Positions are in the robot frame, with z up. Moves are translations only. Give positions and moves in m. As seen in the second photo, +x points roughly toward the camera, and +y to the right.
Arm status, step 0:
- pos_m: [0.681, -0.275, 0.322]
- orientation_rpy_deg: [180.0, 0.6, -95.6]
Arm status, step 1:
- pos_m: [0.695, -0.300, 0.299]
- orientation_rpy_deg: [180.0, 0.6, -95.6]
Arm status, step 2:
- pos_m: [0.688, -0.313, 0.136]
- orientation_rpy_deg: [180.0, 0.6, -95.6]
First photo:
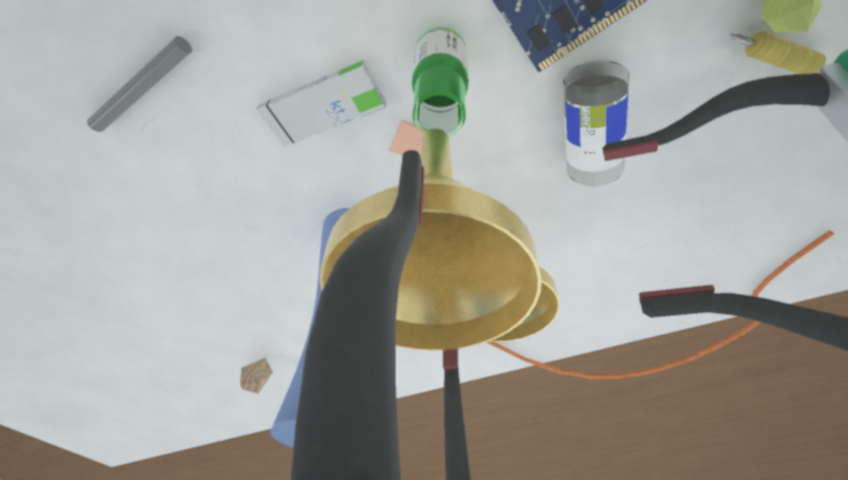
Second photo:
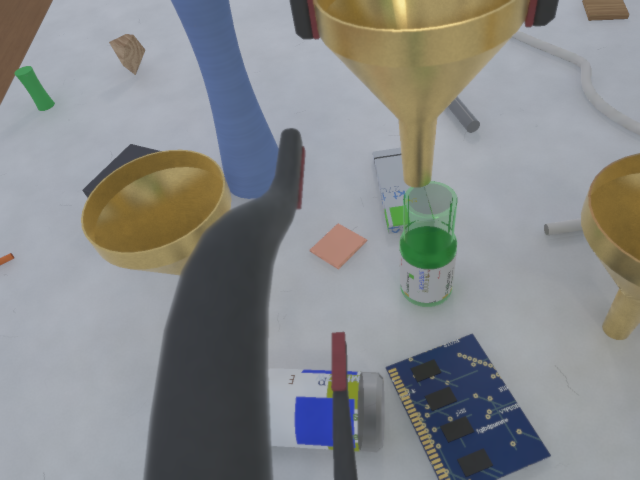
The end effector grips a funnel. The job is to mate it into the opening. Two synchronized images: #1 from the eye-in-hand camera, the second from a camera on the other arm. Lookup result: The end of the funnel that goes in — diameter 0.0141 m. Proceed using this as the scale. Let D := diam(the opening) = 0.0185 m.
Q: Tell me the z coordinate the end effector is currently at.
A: 0.136
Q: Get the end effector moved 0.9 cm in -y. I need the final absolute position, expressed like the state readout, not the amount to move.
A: [0.688, -0.322, 0.136]
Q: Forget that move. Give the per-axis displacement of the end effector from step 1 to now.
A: [-0.007, -0.013, -0.163]
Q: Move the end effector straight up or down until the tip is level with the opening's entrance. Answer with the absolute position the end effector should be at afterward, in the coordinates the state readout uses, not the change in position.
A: [0.688, -0.313, 0.127]
